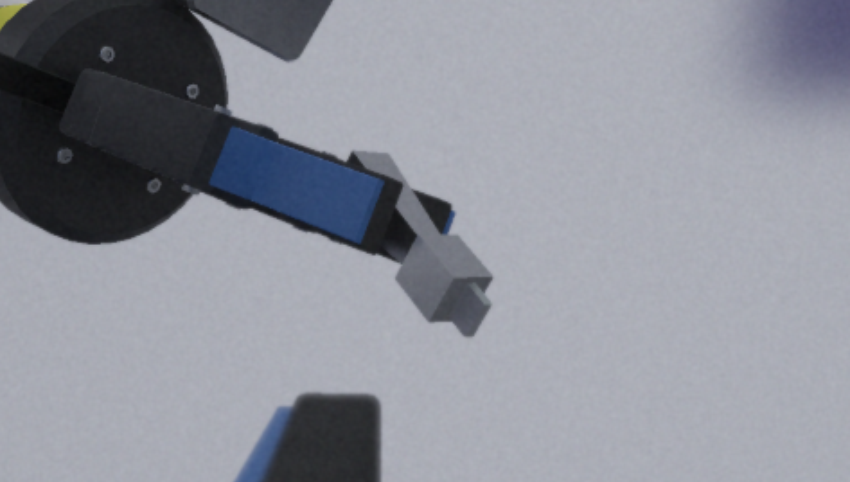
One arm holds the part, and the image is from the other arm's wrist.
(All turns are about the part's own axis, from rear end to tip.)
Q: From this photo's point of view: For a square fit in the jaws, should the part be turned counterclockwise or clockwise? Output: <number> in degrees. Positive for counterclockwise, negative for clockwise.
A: -16
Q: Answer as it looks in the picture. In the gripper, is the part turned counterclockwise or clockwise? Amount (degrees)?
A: 16 deg counterclockwise
